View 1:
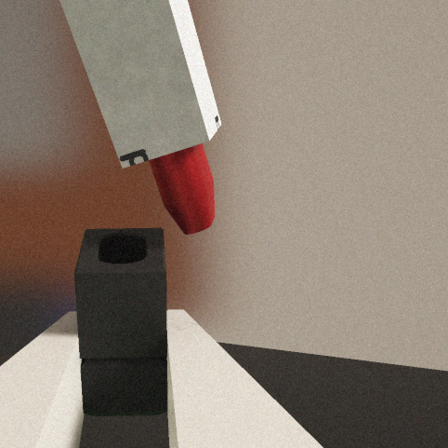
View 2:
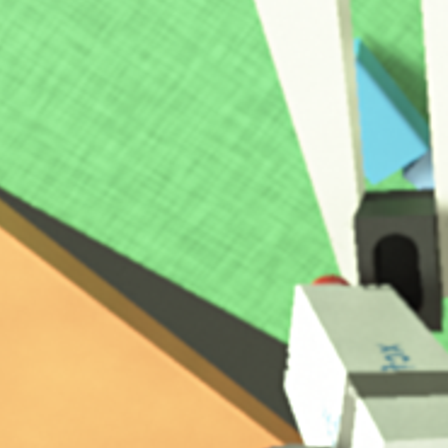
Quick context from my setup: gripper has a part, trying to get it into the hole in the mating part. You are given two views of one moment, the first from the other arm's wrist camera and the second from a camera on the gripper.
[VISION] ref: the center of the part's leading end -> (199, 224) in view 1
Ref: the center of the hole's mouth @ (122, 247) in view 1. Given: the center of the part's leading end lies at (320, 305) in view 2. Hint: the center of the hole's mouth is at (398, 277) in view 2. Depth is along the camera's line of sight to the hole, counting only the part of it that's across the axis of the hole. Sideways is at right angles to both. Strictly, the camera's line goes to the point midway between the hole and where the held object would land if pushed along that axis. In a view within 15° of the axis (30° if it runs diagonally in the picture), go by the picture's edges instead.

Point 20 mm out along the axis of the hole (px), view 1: (117, 107)
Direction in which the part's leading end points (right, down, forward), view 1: [0.32, 0.89, 0.33]
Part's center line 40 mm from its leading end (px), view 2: (386, 419)
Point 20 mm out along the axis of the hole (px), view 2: (389, 317)
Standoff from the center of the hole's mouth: 2.2 mm
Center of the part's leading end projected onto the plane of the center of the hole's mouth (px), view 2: (322, 301)
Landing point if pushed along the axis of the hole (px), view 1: (199, 239)
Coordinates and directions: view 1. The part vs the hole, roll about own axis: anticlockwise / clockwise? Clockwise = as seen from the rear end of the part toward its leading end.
Clockwise
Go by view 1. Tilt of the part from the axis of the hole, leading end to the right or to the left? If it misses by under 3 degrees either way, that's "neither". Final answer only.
Right
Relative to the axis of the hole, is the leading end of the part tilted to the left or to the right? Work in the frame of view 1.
Right
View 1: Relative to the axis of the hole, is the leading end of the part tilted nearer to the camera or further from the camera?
Nearer
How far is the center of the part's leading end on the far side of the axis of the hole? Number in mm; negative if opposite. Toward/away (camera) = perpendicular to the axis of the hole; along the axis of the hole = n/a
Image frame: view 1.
3.4
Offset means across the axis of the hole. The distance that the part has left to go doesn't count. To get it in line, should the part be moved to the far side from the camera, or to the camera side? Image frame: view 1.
To the camera side, 3.4 mm.
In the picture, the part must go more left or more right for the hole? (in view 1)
More left
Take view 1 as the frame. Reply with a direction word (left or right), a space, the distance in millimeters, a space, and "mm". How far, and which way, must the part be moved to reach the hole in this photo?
left 11.7 mm
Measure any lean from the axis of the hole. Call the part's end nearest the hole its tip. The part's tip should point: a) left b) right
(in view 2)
b
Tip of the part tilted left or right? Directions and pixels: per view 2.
Left
